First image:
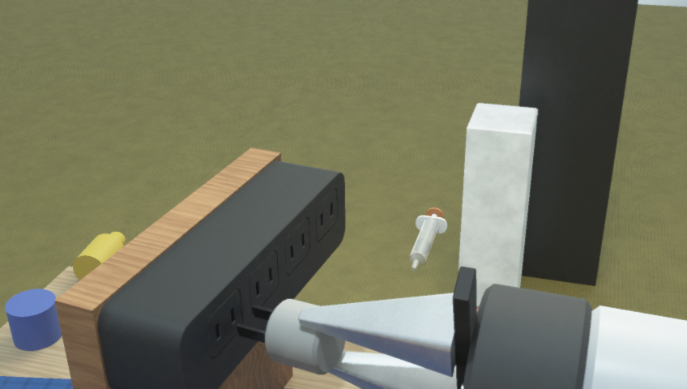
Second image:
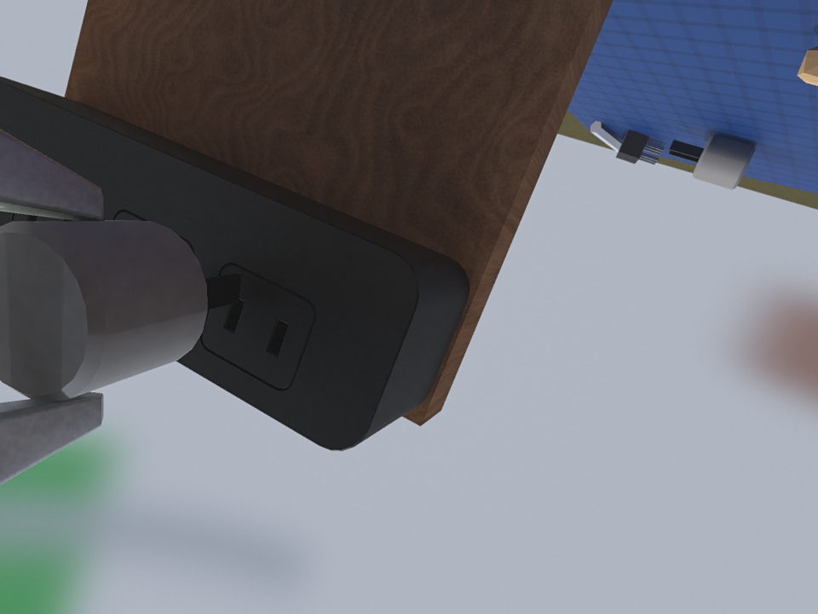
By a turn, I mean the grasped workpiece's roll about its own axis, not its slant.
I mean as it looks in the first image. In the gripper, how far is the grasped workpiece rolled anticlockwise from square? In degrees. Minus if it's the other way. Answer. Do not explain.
-13
